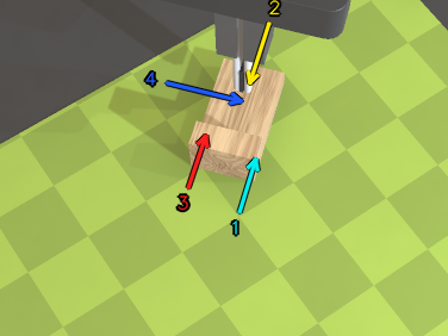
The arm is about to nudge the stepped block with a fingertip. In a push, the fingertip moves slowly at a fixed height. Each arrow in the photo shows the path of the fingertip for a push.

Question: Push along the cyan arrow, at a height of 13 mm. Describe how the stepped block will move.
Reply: It slides, and turns counterclockwise by about 15° (seen from above).
